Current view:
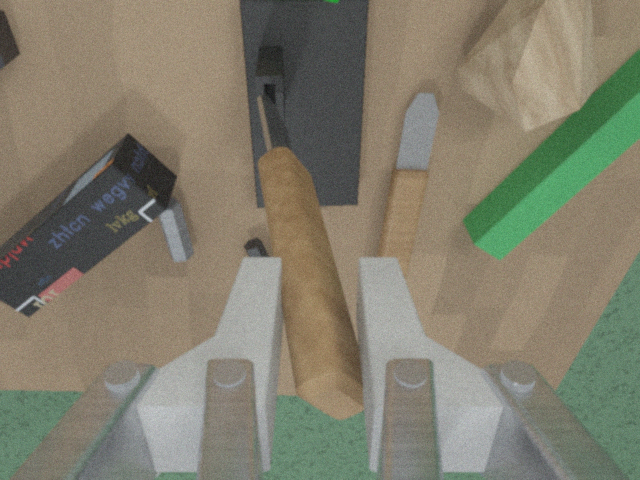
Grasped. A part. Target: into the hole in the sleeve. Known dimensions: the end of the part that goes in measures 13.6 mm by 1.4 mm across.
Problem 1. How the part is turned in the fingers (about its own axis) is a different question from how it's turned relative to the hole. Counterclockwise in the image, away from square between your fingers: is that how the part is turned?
Yes
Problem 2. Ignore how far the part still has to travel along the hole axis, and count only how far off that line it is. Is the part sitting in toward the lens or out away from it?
in
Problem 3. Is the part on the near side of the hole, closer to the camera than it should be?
Yes
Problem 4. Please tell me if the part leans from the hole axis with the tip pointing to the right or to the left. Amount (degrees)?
Left, 8°
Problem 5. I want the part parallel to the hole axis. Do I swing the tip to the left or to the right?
Right
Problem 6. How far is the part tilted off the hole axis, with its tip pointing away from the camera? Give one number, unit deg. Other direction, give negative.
-8
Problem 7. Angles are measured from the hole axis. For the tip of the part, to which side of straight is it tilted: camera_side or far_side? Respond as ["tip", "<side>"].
["tip", "camera_side"]
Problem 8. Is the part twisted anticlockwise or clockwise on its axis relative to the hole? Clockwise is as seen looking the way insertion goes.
Anticlockwise
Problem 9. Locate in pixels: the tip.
(269, 99)
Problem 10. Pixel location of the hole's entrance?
(270, 108)
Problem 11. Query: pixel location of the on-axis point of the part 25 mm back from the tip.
(279, 147)
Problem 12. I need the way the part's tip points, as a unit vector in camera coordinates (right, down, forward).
[-0.18, -0.70, 0.69]
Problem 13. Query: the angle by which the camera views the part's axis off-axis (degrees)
31°
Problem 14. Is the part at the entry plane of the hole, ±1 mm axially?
No
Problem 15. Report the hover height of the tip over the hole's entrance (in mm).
4 mm
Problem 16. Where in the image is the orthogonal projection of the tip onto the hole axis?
(270, 113)
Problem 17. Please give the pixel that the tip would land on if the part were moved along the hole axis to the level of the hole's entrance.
(269, 94)
